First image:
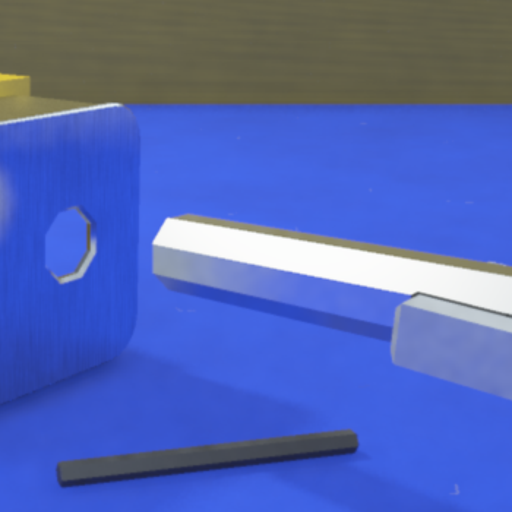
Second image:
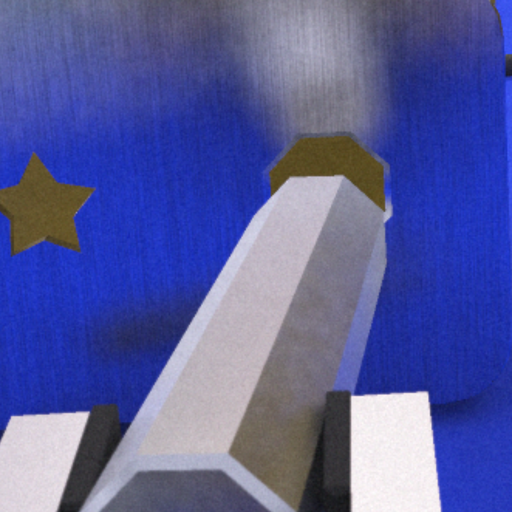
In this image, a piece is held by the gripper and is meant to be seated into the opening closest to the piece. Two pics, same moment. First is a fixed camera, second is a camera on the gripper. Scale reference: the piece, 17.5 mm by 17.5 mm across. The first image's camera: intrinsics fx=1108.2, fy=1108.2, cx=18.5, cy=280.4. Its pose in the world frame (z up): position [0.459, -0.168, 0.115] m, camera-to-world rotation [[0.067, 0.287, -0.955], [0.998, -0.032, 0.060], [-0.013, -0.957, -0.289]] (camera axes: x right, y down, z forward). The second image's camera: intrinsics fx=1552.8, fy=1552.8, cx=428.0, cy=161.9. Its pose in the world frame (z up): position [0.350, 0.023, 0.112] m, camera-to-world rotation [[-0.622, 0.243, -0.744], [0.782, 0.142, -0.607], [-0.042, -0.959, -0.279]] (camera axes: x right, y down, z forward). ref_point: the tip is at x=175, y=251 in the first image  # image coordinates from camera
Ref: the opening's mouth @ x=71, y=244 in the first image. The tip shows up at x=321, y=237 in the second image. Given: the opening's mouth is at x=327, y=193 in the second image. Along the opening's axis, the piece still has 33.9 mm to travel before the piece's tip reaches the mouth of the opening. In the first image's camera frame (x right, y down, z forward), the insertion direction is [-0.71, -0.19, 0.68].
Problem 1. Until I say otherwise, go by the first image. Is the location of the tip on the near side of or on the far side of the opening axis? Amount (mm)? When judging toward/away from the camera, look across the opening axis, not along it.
near side, 1.6 mm
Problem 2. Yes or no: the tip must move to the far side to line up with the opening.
yes
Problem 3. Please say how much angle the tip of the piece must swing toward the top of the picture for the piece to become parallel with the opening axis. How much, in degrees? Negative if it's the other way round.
0.8
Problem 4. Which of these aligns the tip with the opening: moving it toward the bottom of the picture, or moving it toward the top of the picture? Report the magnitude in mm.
down, 4.0 mm
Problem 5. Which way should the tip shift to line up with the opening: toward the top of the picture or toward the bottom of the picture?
down
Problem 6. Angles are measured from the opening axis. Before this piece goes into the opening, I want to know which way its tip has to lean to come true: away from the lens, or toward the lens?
Toward the lens
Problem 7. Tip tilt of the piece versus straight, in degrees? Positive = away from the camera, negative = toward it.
+6.1°
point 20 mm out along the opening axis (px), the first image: x=130, y=258
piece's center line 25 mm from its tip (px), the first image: x=258, y=267
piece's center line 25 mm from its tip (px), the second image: x=297, y=296
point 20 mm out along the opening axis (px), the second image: x=325, y=234
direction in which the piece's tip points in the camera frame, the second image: [0.05, -0.23, 0.97]
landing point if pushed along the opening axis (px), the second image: x=325, y=167
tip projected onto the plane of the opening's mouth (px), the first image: x=70, y=228
